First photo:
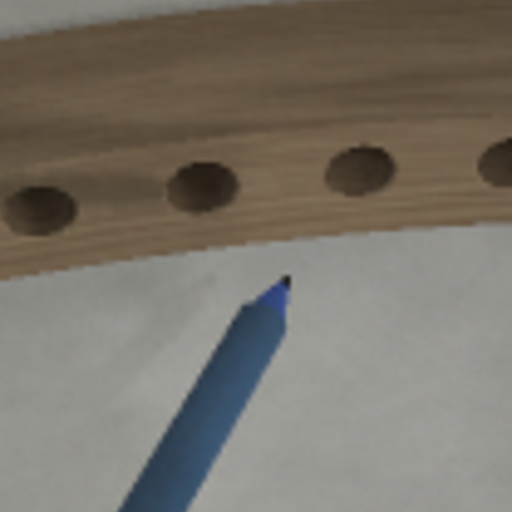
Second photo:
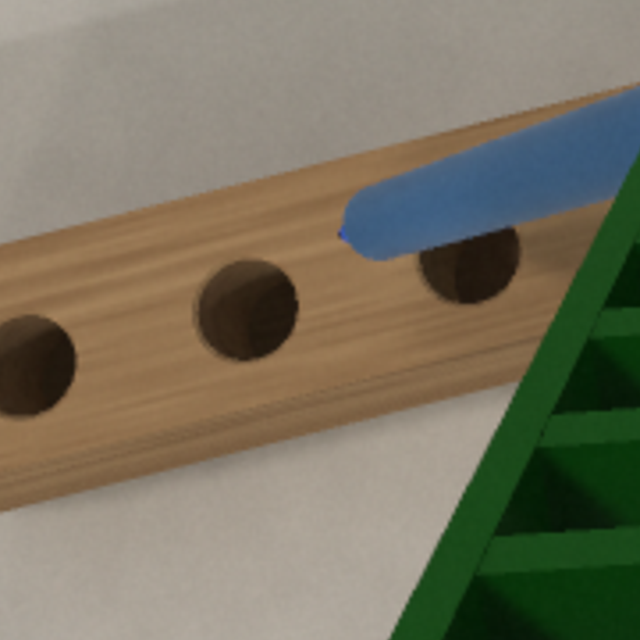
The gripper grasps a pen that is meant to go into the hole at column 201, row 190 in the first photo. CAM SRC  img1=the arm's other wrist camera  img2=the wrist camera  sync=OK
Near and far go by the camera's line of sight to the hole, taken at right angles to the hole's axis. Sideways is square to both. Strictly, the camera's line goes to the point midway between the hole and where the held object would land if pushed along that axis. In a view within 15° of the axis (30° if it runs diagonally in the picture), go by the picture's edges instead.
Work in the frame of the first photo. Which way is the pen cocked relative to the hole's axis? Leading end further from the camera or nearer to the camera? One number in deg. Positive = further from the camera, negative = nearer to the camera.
18

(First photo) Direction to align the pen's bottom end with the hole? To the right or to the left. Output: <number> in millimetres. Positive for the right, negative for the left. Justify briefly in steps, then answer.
Leading end at (288,276), hole at (201,190)
Gap along the axis ≈ 21.6 mm
Pushed straight in, it lands at (258,188)
Its miss has a component of 54.8 px to the right
Scale that way ≈ 5.64 px/mm
Offset = 54.8 / 5.64 = 9.7 mm
Final answer: -9.7

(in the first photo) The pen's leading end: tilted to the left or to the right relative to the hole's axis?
right
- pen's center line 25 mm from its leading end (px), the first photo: (236,367)
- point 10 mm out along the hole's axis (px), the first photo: (213,229)
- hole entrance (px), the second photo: (469,252)
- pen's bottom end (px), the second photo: (341,235)
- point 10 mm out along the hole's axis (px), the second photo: (451,240)
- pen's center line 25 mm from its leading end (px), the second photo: (417,210)
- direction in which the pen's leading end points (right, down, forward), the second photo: [-0.51, 0.16, 0.85]
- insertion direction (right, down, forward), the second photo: [0.06, 0.22, 0.97]
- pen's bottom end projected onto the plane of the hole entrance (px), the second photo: (387,262)
